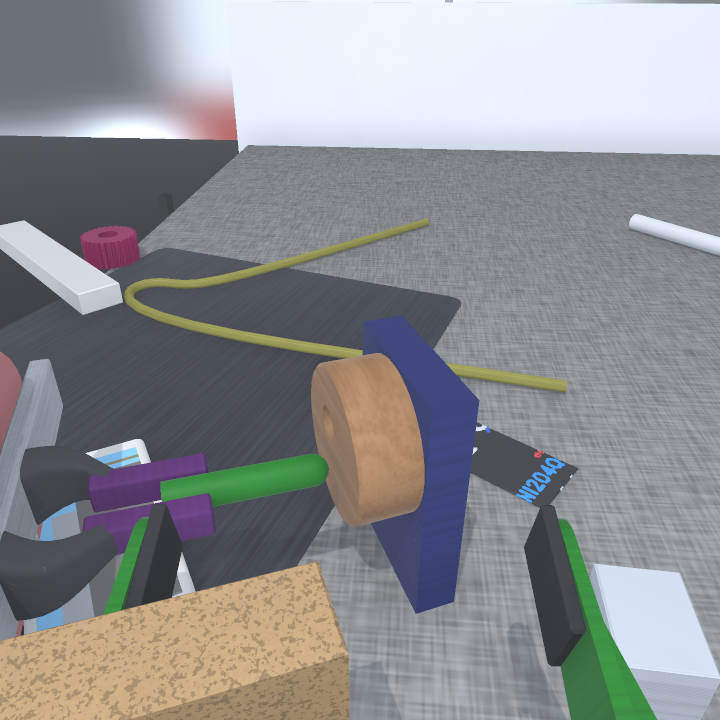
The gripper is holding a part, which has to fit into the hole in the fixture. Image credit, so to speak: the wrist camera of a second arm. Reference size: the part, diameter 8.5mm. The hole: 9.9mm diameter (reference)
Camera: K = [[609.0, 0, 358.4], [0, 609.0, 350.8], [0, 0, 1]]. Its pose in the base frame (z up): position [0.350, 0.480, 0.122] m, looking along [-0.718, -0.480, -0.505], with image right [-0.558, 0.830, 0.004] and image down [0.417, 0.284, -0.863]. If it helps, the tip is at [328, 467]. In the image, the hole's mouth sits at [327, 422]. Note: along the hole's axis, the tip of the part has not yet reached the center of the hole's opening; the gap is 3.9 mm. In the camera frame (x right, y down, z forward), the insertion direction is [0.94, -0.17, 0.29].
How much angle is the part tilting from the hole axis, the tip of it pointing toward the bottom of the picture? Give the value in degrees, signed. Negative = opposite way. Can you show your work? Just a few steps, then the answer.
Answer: Tip at [328, 467]
30 mm back along its center line: [211, 489]
If it were straight, that would be at [212, 493]
The difference has a component of 4.2 px toward the top of the picture
At about 4.07 px/mm, that's 4.2 / 4.07 = 1.0 mm
Its rear end leans asin(1.0 / 30) = 2° that way, so its tip points toward the bottom of the picture
Answer: +2
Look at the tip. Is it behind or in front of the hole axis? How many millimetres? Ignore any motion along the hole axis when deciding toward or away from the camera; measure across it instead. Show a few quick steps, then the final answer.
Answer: Tip at [328, 467], hole at [327, 422]
Gap along the axis ≈ 3.9 mm
Pushed straight in, it lands at [342, 463]
Its miss has a component of 5.4 px toward the viewer
Scale that way ≈ 0.83 px/mm
Offset = 5.4 / 0.83 = 6.5 mm
Answer: In front, 6.5 mm
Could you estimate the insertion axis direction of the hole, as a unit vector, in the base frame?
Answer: [-0.80, 0.60, 0.00]
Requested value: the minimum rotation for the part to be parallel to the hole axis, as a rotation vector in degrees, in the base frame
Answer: [0, 0, 3]
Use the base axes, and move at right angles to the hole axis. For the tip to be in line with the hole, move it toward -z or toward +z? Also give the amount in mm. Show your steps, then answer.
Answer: Move toward the bottom of the picture ≈ -11.7 mm, along [0.38, 0.52, -0.77]
Move away from the viewer ≈ 6.5 mm, along [-0.46, -0.61, -0.64]
z: -11.7 × -0.77 + 6.5 × -0.64 = 4.8 mm
Answer: +z, 4.8 mm
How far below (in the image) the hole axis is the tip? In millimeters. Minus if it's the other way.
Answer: +11.7
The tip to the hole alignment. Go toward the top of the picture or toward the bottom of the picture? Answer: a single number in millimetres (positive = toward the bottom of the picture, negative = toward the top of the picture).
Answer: -11.7
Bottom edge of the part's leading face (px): [329, 474]
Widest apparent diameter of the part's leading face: 15 px
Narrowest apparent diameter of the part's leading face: 3 px
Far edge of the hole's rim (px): [324, 423]
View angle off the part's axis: 80°
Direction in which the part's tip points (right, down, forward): [0.96, -0.14, 0.25]
